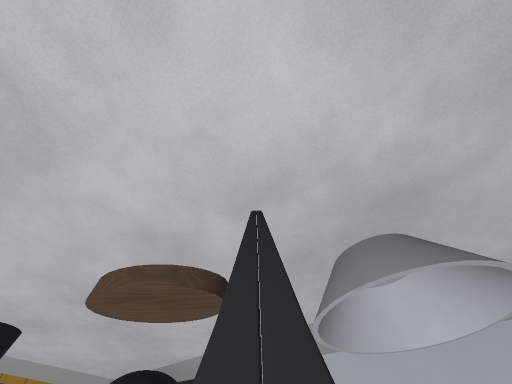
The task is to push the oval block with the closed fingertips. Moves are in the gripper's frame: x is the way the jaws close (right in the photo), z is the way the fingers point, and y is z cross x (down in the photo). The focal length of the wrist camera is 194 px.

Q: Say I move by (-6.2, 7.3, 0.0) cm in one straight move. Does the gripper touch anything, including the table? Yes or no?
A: Yes

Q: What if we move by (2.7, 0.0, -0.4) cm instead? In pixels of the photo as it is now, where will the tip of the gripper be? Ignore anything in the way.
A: (305, 216)
